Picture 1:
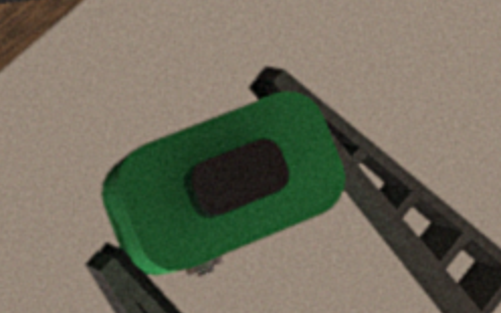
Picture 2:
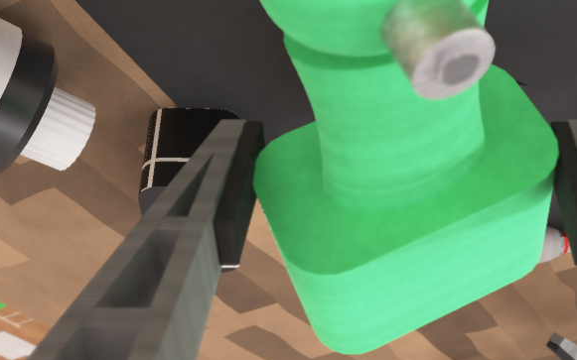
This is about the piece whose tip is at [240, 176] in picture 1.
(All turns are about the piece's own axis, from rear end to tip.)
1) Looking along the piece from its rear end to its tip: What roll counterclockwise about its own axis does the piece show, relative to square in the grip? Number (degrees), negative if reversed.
26
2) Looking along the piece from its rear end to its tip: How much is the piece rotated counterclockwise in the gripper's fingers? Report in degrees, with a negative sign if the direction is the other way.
26
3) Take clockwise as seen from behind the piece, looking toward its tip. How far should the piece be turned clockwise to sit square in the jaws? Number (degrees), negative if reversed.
26
